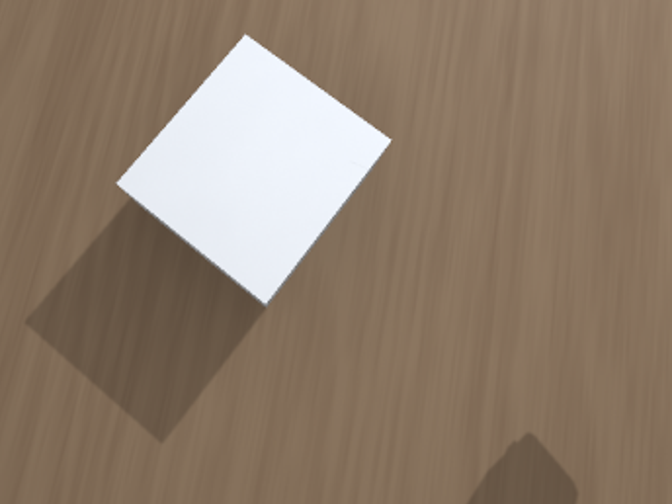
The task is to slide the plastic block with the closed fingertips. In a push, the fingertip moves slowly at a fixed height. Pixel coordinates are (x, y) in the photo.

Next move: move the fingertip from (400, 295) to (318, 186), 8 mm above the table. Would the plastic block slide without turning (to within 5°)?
No
